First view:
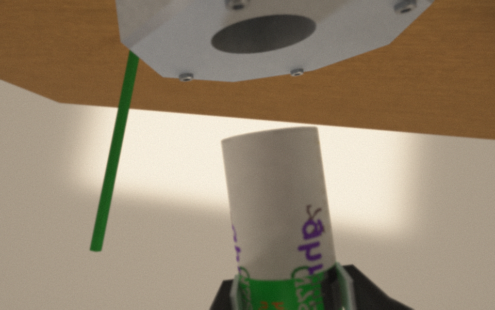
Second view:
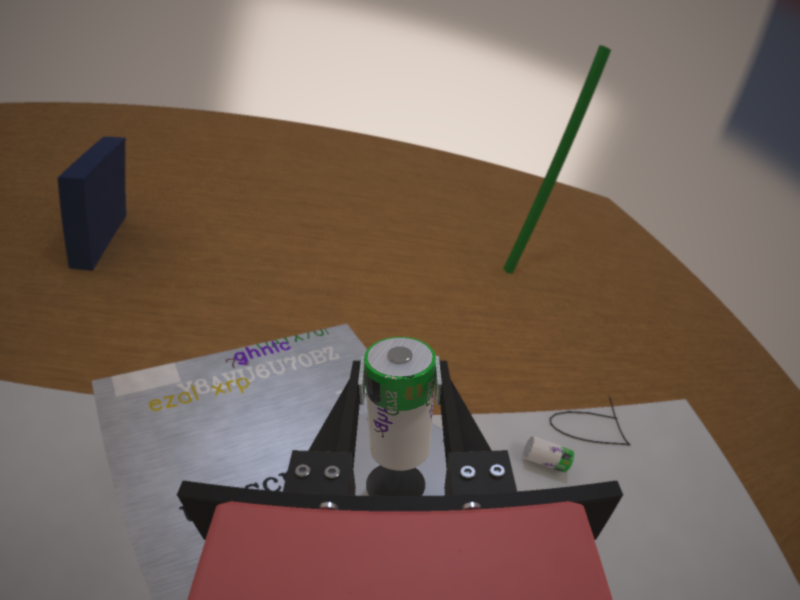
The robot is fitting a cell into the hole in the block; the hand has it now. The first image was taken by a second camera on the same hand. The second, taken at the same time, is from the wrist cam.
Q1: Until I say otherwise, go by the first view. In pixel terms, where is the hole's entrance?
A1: x=263, y=36

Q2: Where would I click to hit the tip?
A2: x=268, y=133

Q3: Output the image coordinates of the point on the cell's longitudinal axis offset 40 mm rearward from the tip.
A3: x=289, y=283

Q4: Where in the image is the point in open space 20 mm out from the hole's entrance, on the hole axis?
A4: x=273, y=110

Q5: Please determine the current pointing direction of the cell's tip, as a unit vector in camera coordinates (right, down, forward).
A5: [-0.13, -0.99, 0.03]

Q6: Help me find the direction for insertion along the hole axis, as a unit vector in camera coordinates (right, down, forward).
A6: [-0.13, -0.99, 0.03]

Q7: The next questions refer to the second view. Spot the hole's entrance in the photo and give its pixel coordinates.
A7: x=395, y=484

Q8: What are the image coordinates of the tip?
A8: x=399, y=448

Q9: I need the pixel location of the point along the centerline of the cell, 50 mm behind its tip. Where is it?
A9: x=399, y=356

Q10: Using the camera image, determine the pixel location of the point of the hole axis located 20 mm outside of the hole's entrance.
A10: x=395, y=457

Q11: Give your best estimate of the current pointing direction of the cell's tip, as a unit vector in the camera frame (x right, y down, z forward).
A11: [0.00, 0.87, 0.49]

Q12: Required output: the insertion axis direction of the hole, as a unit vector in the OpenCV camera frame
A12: [0.00, 0.87, 0.49]

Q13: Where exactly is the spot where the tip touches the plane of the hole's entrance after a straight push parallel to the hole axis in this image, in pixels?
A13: x=399, y=483

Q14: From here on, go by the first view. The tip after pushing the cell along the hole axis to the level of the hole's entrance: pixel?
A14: x=255, y=38
